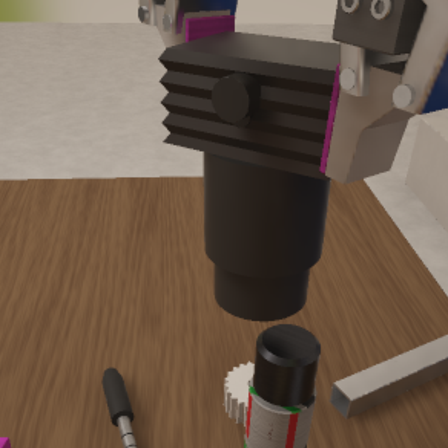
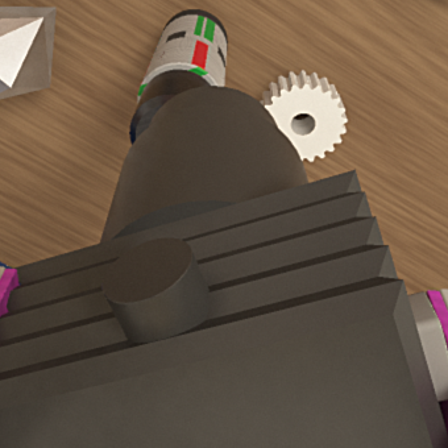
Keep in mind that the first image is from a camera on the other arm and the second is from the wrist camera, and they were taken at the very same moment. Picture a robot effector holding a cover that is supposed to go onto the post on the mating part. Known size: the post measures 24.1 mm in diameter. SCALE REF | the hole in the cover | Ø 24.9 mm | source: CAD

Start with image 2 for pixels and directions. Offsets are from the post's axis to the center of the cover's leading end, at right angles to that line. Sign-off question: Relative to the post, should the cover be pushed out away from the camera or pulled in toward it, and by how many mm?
Out away from the camera, 7.1 mm

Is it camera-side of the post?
Yes.

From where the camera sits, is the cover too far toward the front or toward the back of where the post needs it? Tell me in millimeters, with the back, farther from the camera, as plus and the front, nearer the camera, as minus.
-7.1 mm

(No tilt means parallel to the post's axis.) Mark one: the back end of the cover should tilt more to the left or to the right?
left

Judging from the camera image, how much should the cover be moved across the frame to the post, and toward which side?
10.9 mm toward the left
